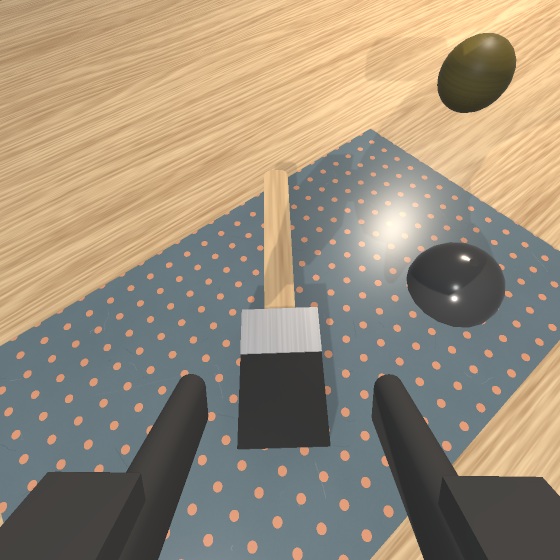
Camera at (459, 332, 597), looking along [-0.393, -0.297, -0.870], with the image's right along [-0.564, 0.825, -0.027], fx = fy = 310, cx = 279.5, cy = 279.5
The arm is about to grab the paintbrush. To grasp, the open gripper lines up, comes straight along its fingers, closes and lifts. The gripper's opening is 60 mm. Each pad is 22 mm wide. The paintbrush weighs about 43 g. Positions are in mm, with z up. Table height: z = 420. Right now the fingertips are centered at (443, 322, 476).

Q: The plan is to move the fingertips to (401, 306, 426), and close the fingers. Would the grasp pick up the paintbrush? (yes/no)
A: no
